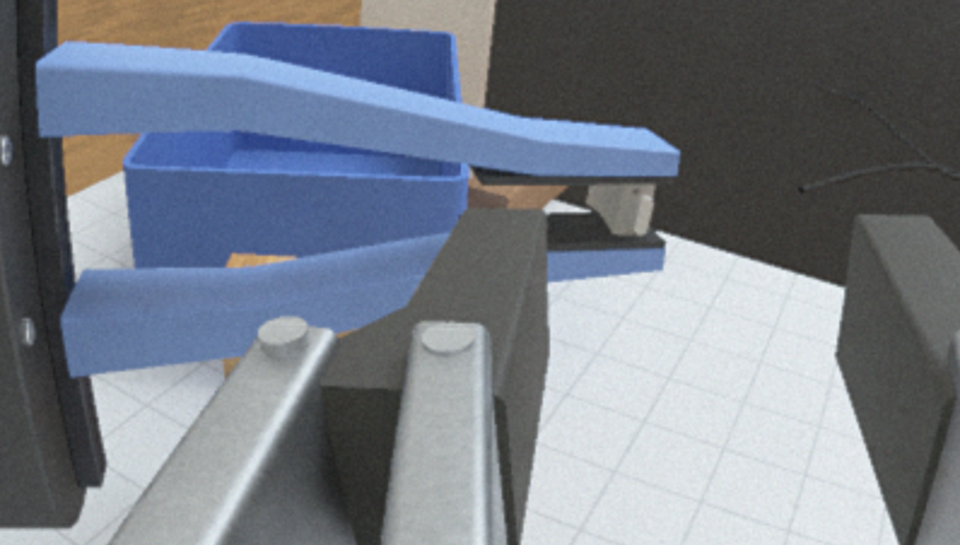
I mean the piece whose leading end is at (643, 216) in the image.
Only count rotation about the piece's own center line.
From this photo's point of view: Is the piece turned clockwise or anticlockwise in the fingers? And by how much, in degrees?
Clockwise, 7°
